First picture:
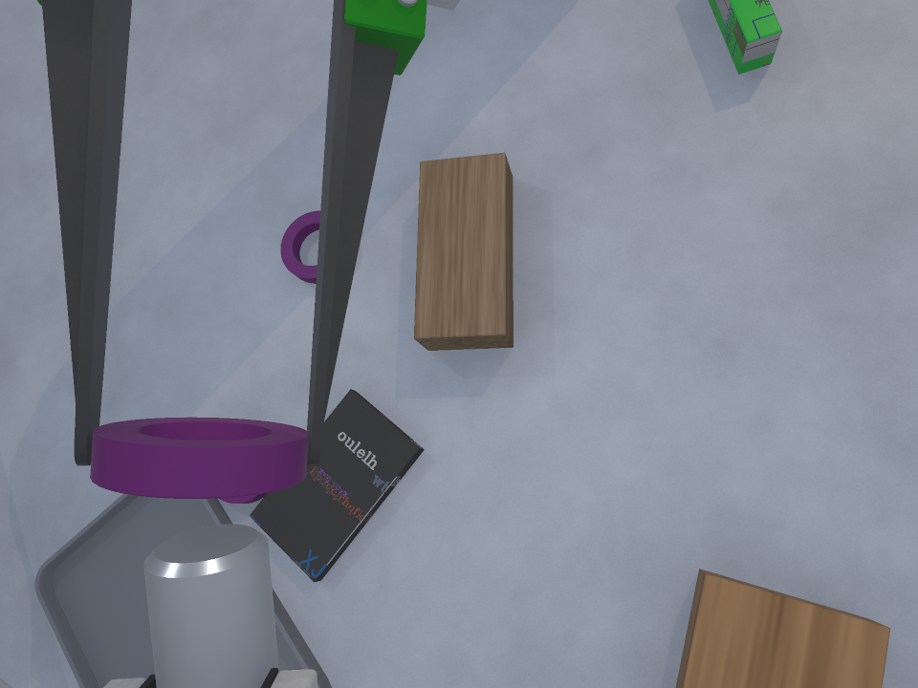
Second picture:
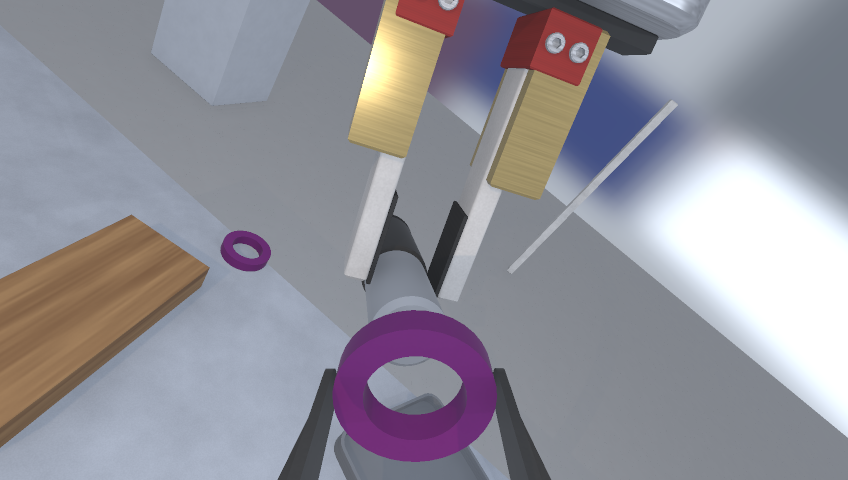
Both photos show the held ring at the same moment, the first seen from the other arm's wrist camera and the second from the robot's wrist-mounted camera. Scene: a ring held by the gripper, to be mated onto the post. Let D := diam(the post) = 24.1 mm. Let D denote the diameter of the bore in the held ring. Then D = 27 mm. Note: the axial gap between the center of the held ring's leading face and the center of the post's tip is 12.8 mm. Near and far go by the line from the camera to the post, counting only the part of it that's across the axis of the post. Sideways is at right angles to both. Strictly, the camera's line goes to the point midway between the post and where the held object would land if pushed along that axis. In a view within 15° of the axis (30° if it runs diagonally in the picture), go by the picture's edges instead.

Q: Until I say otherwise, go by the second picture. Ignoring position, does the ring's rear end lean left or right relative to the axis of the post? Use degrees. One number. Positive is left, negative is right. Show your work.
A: Leading end at (415, 376)
10 mm back along its center line: (414, 401)
If it were straight, that would be at (420, 399)
The difference has a component of 6.0 px left
At about 3.9 px/mm, that's 6.0 / 3.9 = 1.5 mm
Its rear end leans asin(1.5 / 10) = 9° that way, so its leading end points right
Answer: 9
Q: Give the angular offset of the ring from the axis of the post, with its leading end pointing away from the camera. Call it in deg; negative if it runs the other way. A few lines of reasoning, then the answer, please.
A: If it were straight, the ring would be seen about 36° from end-on
It's seen about 38° from end-on
Its rear end leans 38 - 36 = 2° away from the camera, so its leading end points toward the camera
Answer: -2
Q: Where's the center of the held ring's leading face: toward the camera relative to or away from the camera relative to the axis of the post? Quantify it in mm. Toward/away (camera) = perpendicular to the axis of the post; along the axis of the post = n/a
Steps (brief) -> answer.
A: The second picture: leading end at (415, 376), post at (409, 335)
The first picture: leading end at (204, 474), post at (206, 542)
Let g be the gap along the axis, d the offset away from the second picture's camera, and s the offset to the right in the second picture
s ≈ -1.4 mm
In the second picture it looks 11.2 mm out along the axis: 0.51 g + 0.86 d + 0.01 s = 11.2
In the first picture it looks 13.9 mm out along the axis: 0.94 g + 0.34 d - 0.04 s = 13.9
Solving: g = 12.7 mm, d = 5.5 mm
Answer: Away, 5.5 mm
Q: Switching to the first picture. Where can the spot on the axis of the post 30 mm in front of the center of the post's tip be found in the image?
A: (193, 399)
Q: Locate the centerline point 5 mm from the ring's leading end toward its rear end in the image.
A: (205, 451)
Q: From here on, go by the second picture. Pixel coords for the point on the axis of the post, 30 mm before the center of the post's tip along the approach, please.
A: (426, 399)
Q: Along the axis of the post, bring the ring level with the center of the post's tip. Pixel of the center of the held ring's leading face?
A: (409, 351)
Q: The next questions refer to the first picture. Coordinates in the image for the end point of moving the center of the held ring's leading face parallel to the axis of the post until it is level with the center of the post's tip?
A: (209, 532)
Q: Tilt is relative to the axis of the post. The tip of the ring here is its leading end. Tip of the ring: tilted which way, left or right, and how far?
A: 9° to the left
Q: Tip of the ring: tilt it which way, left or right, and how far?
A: 9° to the right
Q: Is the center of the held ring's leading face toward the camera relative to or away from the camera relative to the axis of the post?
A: Away
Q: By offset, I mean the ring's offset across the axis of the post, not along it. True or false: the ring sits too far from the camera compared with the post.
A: True
